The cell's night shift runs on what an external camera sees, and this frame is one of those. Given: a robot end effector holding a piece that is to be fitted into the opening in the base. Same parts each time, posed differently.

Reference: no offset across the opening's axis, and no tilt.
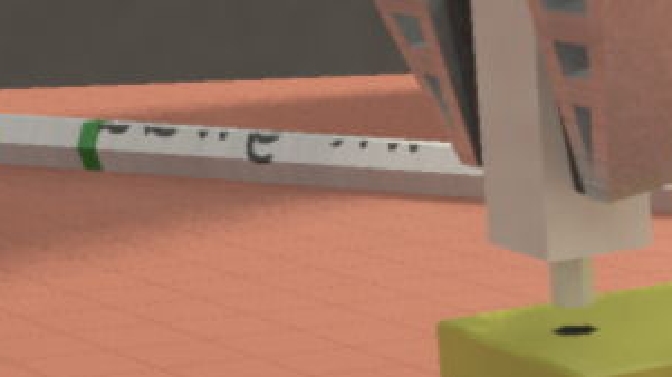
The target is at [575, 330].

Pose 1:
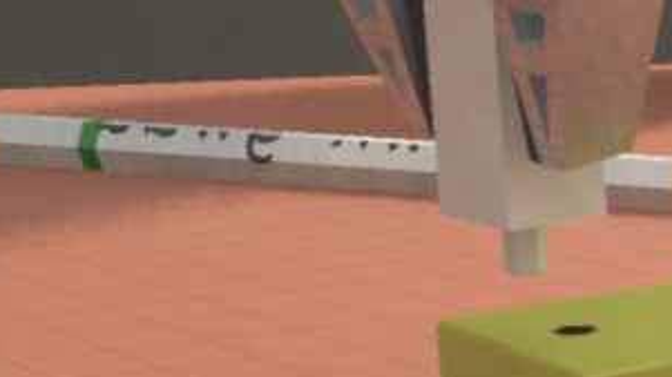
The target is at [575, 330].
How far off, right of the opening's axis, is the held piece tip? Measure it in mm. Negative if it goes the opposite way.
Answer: -4

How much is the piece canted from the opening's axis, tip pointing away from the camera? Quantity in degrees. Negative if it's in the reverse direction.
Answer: +0.1
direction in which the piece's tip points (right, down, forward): [0.03, 0.94, 0.33]

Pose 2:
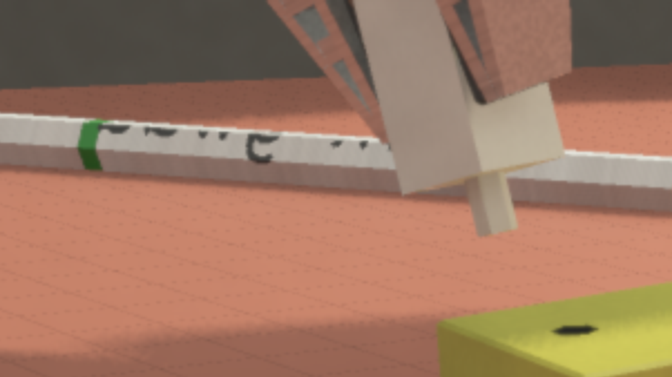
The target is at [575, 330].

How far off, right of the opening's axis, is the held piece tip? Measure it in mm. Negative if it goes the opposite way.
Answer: -6

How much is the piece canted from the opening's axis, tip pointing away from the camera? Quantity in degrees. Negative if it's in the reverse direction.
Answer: -12.1
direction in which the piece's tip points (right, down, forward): [0.23, 0.96, 0.14]

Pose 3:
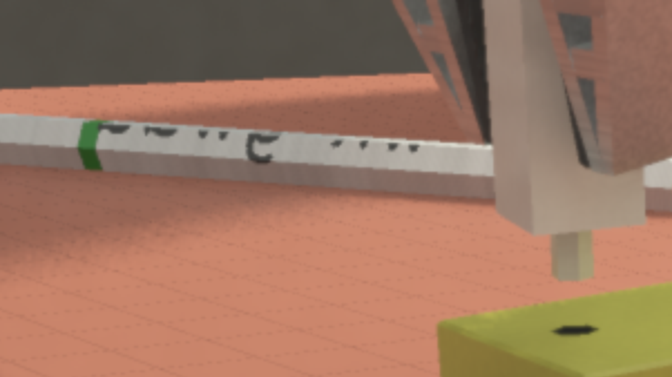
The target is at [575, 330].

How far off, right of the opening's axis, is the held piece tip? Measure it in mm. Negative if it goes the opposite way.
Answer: 0

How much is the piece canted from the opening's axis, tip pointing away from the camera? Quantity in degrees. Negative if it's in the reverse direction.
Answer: +1.0
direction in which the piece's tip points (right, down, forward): [0.02, 0.94, 0.35]

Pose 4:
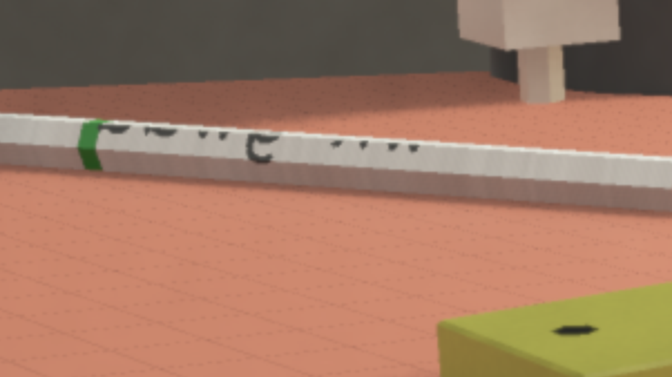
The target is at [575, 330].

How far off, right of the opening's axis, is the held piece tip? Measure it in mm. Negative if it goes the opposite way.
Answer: -2

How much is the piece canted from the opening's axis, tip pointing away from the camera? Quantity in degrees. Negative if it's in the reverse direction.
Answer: 0.0
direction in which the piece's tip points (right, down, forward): [0.03, 0.94, 0.33]

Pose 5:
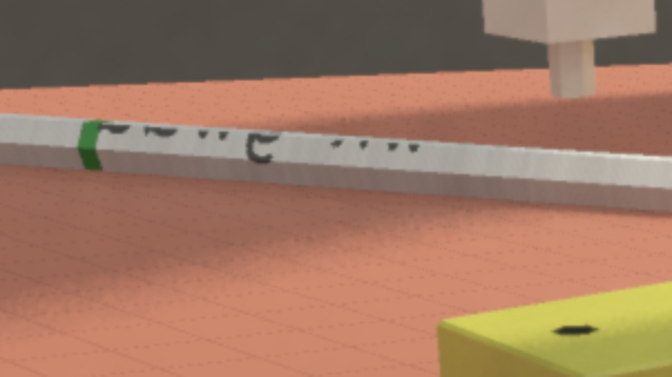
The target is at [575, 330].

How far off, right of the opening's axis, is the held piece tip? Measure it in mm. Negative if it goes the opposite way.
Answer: +1

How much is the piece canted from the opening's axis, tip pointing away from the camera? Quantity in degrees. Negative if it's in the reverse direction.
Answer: 0.0
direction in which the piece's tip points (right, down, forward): [0.03, 0.94, 0.33]

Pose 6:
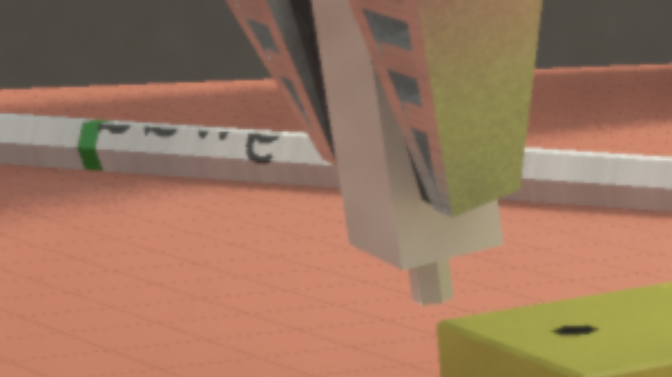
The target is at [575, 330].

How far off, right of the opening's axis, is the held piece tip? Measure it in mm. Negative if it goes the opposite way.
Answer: -12

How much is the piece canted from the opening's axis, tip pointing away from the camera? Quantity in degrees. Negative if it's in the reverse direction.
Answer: +5.7
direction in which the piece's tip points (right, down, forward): [0.07, 0.90, 0.43]

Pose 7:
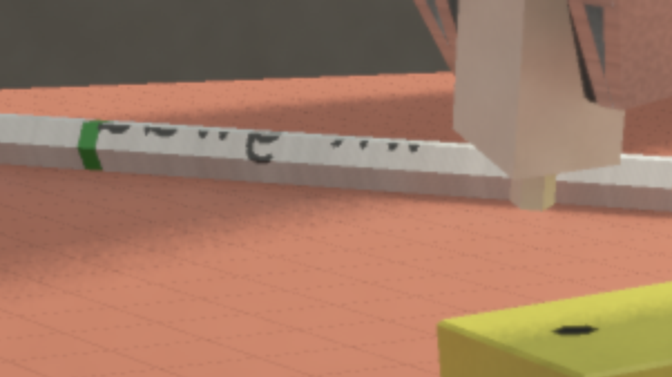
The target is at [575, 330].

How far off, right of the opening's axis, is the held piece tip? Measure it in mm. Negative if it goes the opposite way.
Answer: -3

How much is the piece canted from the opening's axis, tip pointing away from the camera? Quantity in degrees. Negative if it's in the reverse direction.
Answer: +14.6
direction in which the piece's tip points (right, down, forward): [-0.12, 0.83, 0.54]
